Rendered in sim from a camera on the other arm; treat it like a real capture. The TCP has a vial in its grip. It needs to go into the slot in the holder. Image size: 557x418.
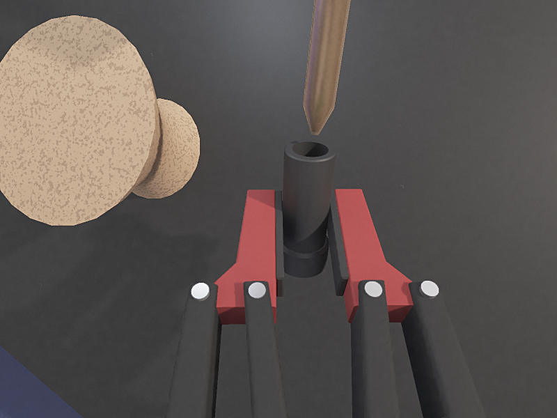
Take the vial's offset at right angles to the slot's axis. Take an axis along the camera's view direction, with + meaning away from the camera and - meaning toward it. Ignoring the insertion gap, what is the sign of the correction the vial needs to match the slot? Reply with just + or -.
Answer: -
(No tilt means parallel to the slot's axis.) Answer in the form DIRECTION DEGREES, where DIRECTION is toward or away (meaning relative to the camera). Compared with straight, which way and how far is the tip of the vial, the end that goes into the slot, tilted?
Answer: toward 7
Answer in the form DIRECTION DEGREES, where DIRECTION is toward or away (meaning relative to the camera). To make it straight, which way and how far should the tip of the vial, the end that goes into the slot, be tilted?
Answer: away 7
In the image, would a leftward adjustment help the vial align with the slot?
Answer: Yes
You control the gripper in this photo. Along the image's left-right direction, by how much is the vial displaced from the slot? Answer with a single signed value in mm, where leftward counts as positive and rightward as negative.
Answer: -1.0 mm
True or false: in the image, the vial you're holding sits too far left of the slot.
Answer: False
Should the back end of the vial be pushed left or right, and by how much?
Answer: Left, 3°
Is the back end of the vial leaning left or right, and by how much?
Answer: Right, 3°
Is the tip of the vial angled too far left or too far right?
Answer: Too far left
